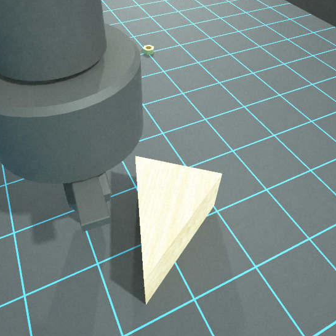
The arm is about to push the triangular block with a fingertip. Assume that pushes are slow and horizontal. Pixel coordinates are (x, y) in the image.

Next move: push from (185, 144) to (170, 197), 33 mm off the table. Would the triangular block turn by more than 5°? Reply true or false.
false
